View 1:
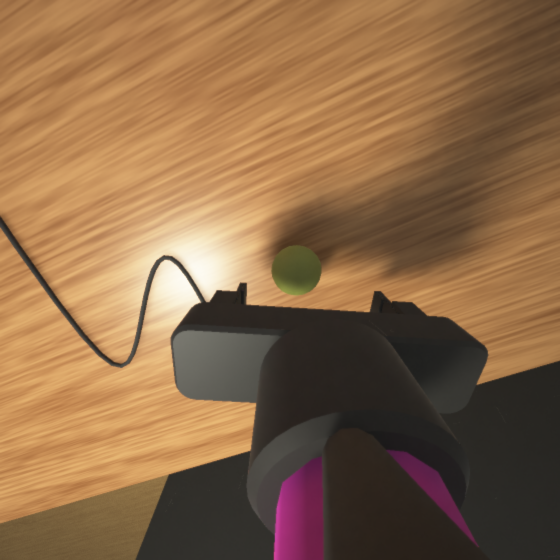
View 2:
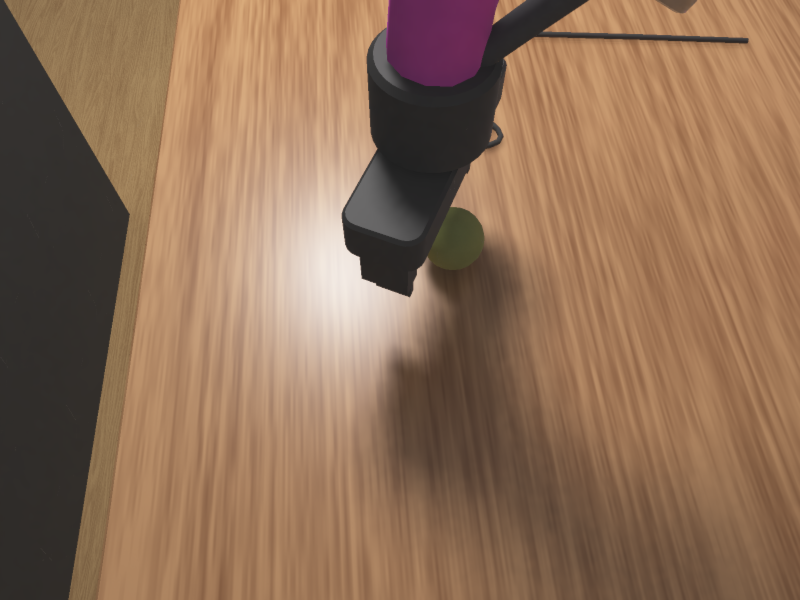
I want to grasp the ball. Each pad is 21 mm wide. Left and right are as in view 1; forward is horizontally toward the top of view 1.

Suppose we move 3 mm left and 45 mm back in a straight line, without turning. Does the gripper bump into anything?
No.
